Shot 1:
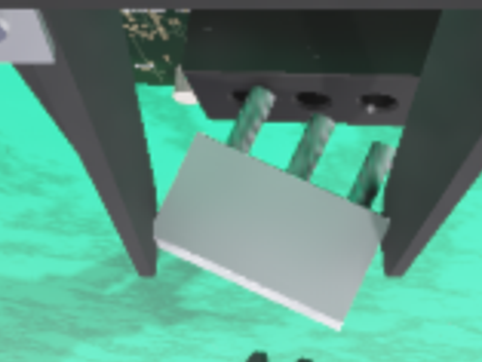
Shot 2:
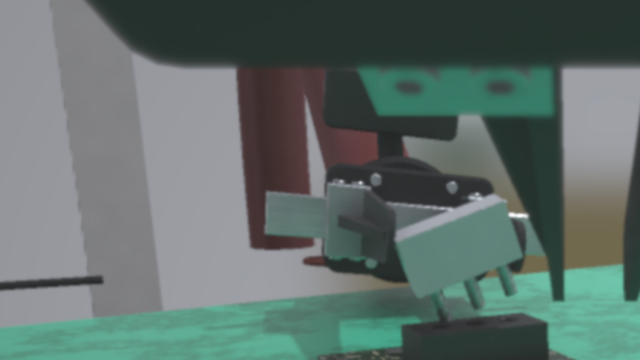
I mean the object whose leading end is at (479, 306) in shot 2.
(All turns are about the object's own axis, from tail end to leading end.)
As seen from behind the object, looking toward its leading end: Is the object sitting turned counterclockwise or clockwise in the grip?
Counterclockwise
